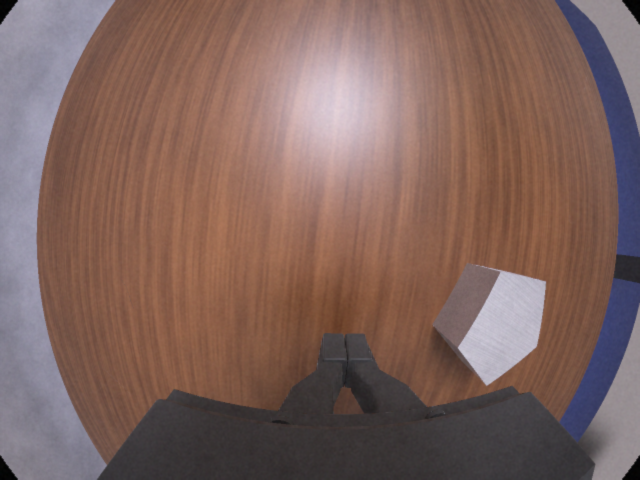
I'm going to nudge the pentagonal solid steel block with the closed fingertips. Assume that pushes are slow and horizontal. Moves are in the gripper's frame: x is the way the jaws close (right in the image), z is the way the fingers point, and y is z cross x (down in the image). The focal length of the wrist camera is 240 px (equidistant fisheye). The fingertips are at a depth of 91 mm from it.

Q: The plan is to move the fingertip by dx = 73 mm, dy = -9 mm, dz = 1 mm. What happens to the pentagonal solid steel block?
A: It slides along with almost no turn.

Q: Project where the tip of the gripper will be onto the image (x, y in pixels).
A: (492, 318)

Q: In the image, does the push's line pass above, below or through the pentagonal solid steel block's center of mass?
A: Through it

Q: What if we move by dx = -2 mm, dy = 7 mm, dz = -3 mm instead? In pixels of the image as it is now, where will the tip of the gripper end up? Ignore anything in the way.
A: (337, 363)
